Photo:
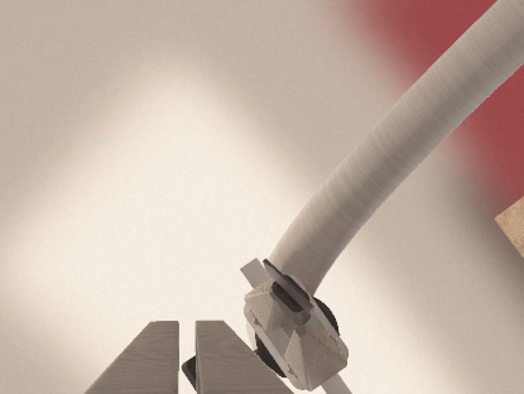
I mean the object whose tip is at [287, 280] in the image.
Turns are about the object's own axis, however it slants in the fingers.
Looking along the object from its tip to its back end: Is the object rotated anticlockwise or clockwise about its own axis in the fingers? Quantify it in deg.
anticlockwise, 10°
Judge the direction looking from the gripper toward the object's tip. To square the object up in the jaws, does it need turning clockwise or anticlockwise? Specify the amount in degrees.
anticlockwise, 10°
